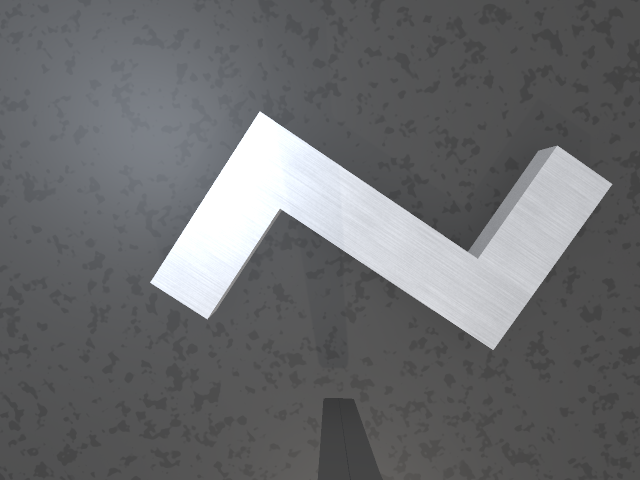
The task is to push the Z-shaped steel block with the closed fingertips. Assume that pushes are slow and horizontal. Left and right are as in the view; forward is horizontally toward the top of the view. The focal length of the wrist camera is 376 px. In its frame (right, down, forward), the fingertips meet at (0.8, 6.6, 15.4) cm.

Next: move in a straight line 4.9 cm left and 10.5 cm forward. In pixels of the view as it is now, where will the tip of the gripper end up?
(213, 139)

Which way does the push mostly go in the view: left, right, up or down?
up

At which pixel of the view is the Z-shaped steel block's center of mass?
(377, 232)

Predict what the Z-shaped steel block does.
It slides, and turns clockwise by about 25° (seen from above).
